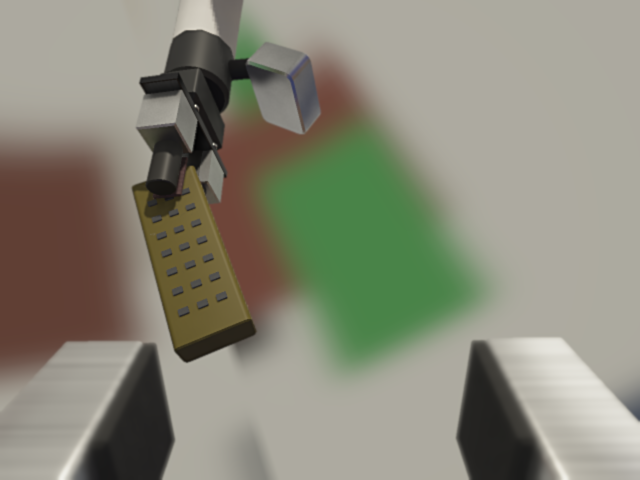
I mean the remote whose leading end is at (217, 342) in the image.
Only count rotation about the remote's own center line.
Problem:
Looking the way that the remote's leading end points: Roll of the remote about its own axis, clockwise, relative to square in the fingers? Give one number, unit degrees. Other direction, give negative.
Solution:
-6
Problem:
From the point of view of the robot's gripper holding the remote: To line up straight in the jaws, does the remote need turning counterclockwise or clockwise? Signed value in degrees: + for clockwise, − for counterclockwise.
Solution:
6
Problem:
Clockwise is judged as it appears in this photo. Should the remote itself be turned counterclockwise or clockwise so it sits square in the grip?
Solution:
Counterclockwise
